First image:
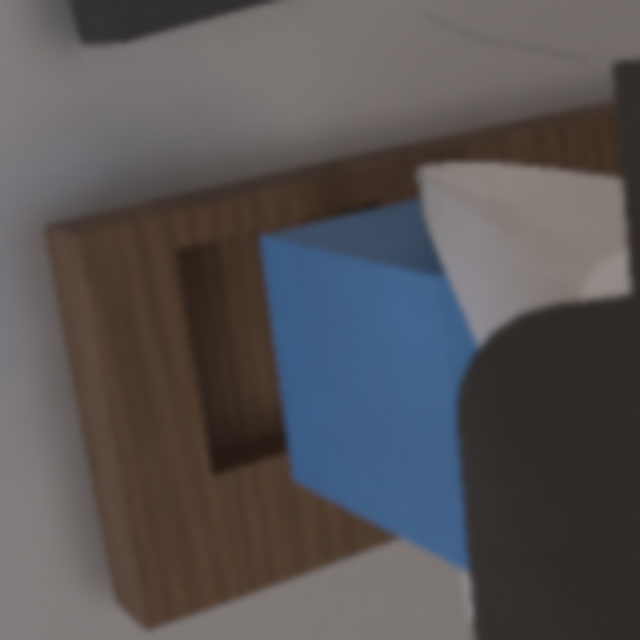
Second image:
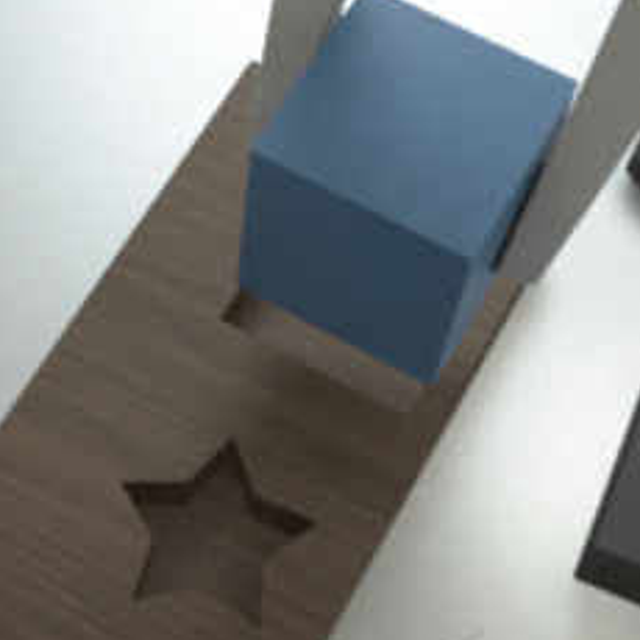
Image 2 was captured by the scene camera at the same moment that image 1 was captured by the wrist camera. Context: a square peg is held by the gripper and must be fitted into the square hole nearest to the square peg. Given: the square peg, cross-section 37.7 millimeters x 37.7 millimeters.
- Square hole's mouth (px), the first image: [297, 336]
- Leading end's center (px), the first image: [384, 331]
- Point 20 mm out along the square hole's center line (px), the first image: [362, 358]
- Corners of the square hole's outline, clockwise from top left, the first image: [174, 249], [380, 199], [405, 412], [211, 476]
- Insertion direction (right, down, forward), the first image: [-0.46, -0.16, 0.87]
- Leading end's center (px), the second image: [383, 253]
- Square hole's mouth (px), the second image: [361, 287]
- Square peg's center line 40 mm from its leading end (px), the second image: [414, 126]
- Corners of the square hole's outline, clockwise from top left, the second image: [317, 166], [499, 255], [407, 416], [219, 319]
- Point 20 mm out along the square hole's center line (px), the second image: [373, 232]
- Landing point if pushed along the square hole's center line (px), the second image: [370, 311]
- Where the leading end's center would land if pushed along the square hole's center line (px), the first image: [313, 309]
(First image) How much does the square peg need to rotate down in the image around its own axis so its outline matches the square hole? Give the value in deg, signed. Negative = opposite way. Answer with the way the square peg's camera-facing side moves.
1
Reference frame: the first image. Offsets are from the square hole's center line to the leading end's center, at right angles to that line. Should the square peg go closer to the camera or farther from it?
Closer
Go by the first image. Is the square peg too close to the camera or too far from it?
Too far
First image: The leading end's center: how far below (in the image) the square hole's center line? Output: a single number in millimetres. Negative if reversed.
-5.1
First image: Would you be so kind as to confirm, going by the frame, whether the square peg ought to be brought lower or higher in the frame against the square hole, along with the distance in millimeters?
Lower, 5.1 mm
